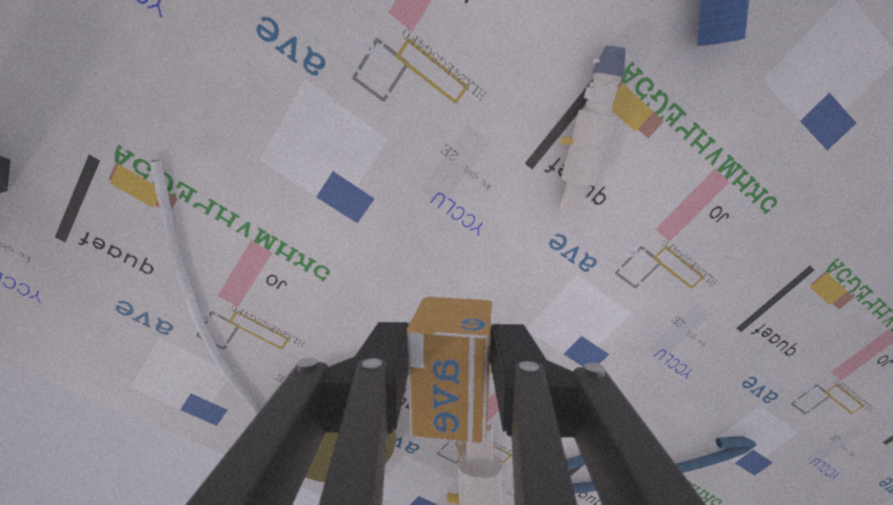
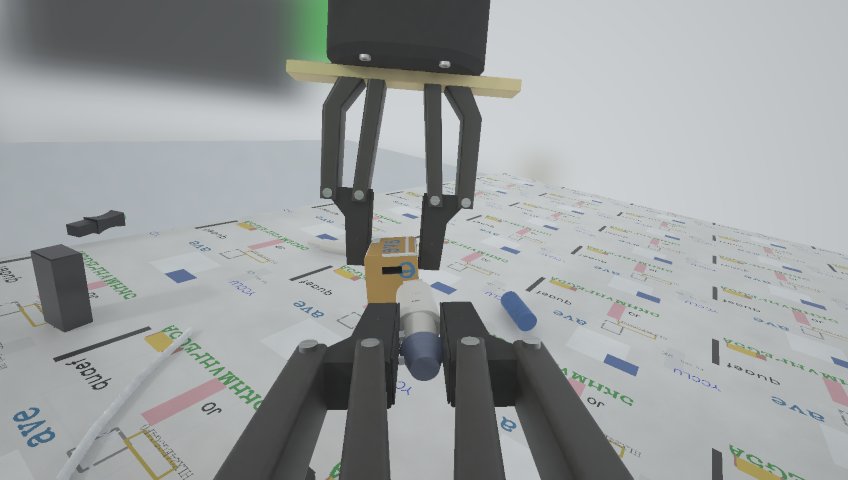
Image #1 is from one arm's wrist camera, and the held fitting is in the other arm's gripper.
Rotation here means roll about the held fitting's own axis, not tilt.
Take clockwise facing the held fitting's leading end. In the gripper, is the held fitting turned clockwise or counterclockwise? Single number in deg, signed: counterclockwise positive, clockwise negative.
-6.4
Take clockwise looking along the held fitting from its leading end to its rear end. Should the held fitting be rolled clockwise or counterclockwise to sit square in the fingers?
Counterclockwise
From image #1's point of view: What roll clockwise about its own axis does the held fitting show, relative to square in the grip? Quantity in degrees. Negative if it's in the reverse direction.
6.4
